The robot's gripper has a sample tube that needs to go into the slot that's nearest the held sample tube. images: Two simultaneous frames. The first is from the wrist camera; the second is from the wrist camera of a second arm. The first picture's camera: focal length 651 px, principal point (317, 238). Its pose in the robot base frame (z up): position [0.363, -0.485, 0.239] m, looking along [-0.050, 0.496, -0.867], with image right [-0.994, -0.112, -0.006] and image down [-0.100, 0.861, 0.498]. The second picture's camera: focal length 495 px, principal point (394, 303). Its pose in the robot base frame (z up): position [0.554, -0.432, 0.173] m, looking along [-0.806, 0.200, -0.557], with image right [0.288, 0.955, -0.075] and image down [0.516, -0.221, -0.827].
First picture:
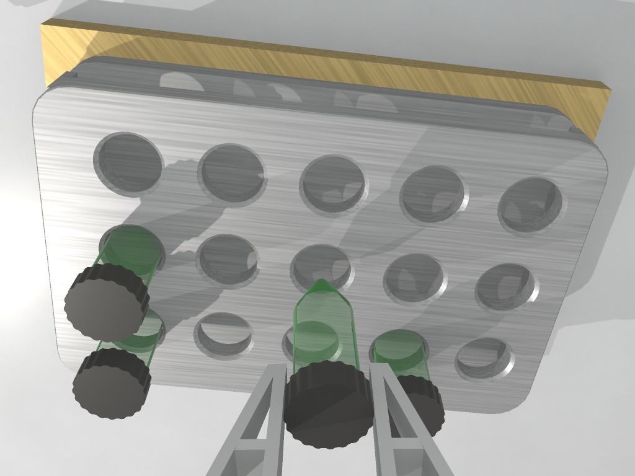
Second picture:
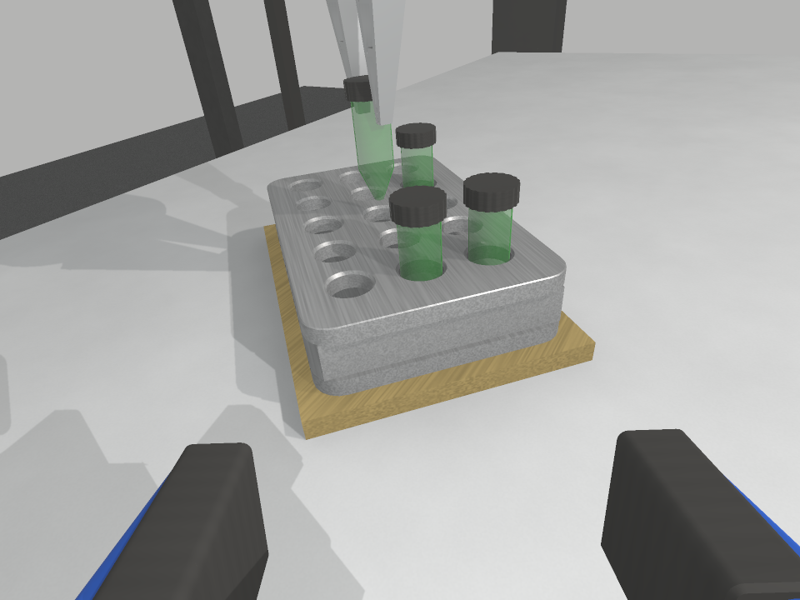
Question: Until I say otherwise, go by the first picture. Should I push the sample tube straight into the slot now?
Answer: Yes. It's lined up and straight, so guide it straight in.

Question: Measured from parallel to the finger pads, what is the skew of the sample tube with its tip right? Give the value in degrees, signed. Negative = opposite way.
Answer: -2
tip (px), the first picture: (321, 284)
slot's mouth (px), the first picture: (322, 271)
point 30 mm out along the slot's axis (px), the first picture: (322, 337)
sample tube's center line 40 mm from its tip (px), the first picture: (327, 386)
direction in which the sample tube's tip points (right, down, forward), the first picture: [-0.03, -0.51, 0.86]
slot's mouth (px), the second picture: (381, 213)
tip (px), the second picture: (379, 198)
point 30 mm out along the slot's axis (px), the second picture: (375, 146)
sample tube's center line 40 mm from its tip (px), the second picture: (370, 103)
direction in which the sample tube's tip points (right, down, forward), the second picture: [0.08, 0.85, 0.53]
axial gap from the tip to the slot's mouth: 7.1 mm
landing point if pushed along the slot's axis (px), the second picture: (380, 213)
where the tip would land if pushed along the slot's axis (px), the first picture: (321, 270)
